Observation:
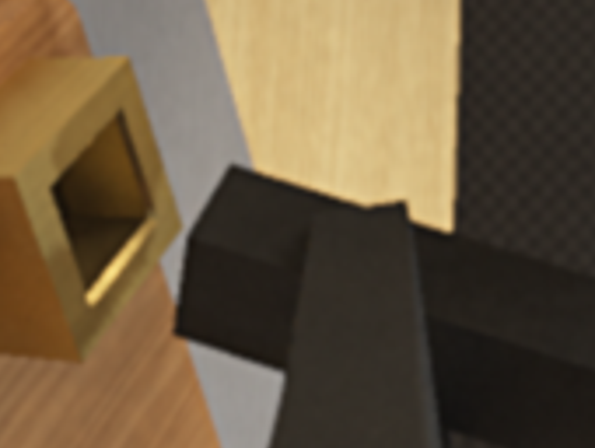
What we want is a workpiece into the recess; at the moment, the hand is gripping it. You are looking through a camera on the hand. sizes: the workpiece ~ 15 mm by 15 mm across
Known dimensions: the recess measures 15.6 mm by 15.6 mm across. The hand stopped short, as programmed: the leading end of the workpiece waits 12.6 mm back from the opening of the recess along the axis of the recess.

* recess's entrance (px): [106, 204]
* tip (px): [200, 246]
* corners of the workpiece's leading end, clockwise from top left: [229, 162], [214, 256], [170, 335], [185, 235]
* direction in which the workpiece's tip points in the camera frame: [-0.95, -0.26, 0.19]
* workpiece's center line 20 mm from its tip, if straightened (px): [352, 255]
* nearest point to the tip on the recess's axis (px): [194, 208]
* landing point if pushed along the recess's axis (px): [112, 241]

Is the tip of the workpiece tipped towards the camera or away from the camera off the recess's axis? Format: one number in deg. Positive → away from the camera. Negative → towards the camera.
-19

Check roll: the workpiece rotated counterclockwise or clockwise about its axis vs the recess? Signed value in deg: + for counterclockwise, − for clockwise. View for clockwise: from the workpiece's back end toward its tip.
-2

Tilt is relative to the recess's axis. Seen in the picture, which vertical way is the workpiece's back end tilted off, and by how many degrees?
Down, 14°

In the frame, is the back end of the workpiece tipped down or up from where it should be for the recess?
down

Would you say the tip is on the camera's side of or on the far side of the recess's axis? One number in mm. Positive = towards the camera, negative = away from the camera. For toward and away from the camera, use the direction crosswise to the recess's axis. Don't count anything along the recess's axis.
-2.0

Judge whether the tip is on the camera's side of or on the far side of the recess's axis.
far side
